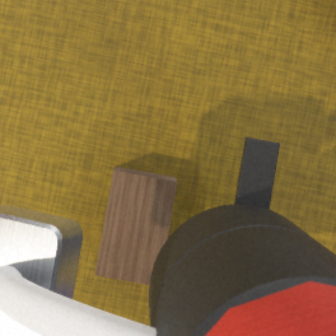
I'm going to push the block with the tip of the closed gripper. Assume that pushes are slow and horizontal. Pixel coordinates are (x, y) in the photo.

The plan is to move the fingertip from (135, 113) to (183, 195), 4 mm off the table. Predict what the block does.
It slides, and turns clockwise by about 30° (seen from above).

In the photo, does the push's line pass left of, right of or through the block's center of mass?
Right of it

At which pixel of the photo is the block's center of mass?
(136, 224)

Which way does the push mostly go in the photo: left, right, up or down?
down
